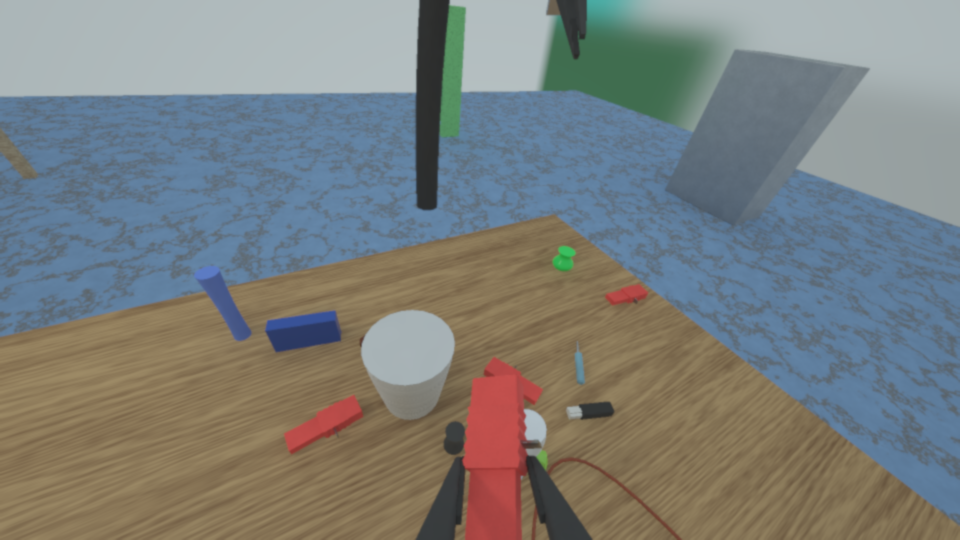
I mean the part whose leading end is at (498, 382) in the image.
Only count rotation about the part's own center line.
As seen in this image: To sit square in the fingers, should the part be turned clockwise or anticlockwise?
clockwise
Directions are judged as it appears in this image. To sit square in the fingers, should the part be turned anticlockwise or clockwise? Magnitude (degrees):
18.8° clockwise
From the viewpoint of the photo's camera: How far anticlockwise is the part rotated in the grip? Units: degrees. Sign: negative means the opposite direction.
18.8
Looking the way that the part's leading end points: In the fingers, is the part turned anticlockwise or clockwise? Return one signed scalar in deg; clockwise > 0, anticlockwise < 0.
-18.8
